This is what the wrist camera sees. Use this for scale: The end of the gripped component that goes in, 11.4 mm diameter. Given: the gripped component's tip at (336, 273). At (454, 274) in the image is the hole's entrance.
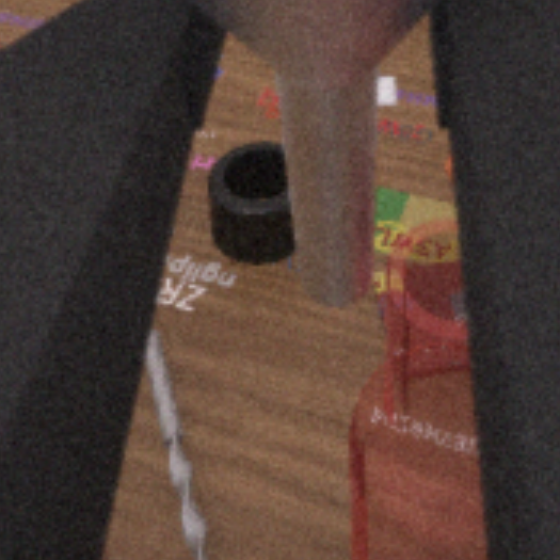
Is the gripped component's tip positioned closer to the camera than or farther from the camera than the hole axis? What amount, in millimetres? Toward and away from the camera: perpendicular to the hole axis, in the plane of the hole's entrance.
closer, 1.3 mm
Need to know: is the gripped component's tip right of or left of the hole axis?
left
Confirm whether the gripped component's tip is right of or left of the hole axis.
left
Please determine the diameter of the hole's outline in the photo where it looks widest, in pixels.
104 px
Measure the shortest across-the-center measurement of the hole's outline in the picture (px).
87 px
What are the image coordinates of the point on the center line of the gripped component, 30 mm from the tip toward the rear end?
(327, 79)
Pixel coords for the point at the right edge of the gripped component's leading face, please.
(373, 274)
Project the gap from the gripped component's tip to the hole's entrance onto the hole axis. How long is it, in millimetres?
0.9 mm
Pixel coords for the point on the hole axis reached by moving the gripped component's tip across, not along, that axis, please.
(454, 269)
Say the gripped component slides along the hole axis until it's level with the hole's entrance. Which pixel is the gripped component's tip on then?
(336, 278)
